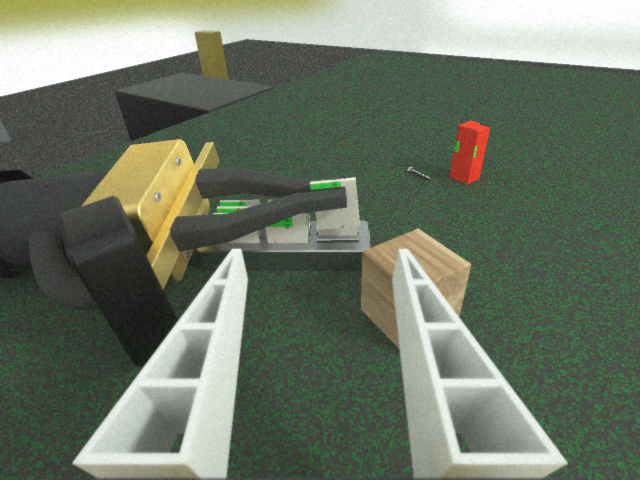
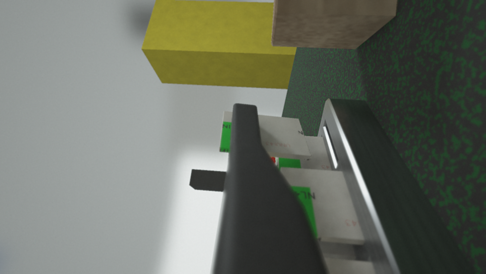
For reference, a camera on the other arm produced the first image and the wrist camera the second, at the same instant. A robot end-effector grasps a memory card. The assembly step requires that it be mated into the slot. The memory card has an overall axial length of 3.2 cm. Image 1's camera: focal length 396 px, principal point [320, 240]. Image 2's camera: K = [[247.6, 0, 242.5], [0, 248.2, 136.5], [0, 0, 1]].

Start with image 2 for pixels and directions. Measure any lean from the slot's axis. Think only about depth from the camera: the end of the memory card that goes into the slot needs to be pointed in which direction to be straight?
Toward the camera
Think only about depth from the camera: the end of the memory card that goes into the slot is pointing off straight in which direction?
Away from the camera
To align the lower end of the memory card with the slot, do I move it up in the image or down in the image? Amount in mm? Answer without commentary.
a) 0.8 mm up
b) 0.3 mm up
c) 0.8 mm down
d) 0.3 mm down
c
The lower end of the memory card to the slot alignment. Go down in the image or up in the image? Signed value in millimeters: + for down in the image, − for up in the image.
0.8
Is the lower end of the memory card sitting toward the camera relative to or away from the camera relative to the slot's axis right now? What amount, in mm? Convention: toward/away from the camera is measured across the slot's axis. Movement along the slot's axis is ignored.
away, 0.8 mm
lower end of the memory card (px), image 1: [339, 227]
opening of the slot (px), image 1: [337, 240]
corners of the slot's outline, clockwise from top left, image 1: [316, 239], [358, 239], [358, 242], [316, 242]
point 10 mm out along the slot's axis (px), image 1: [337, 226]
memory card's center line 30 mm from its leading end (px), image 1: [333, 183]
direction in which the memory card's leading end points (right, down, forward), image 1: [0.14, 0.74, 0.66]
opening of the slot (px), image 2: [329, 141]
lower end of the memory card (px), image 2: [303, 137]
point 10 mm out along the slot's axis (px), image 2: [303, 139]
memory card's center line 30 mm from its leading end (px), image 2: [226, 129]
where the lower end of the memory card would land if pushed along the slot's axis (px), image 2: [329, 139]
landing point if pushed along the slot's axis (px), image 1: [339, 240]
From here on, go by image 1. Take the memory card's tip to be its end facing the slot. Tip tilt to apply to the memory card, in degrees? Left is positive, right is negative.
+6°
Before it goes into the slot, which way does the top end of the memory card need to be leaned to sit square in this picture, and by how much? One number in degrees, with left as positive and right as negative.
-6°
